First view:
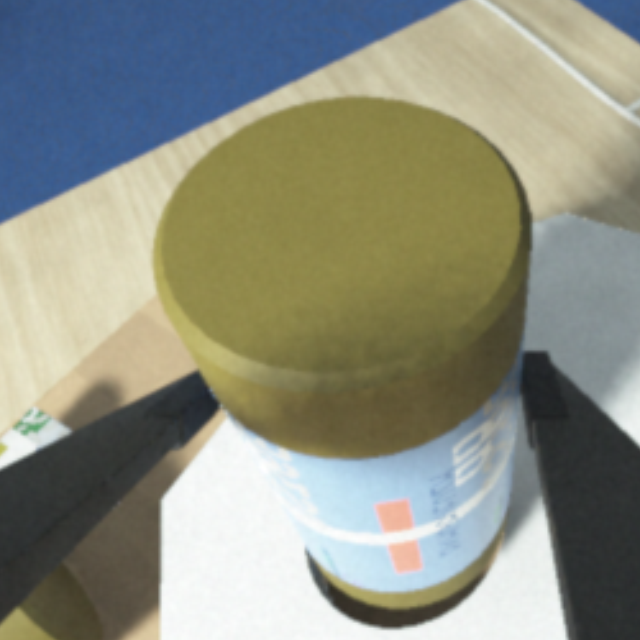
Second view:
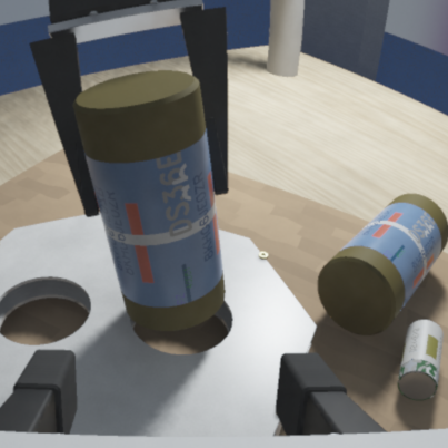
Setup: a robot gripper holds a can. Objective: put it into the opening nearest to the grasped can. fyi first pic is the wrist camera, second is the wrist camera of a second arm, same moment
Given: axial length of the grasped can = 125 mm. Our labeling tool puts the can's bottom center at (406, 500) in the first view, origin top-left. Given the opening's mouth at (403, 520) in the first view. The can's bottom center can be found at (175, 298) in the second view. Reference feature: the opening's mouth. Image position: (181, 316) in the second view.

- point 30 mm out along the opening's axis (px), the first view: (376, 477)
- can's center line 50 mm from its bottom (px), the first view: (389, 425)
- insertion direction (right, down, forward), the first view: [0.17, 0.62, 0.76]
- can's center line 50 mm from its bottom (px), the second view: (161, 225)
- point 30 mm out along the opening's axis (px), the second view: (183, 277)
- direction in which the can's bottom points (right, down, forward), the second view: [0.16, 0.74, 0.65]
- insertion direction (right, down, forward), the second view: [-0.01, 0.72, 0.70]
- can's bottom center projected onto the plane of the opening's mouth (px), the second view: (174, 316)
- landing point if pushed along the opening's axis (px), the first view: (417, 519)

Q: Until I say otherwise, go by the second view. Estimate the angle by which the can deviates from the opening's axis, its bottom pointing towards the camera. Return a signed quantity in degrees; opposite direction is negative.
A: +2

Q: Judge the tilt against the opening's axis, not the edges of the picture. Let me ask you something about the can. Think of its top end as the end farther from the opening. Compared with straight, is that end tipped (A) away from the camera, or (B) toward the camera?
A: A

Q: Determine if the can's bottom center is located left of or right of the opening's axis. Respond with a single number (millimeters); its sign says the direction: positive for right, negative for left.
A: -4.3

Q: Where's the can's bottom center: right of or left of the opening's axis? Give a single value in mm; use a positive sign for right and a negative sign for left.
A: -4.3

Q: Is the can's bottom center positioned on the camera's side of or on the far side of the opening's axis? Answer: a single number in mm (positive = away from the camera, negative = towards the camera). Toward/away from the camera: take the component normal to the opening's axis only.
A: -0.5
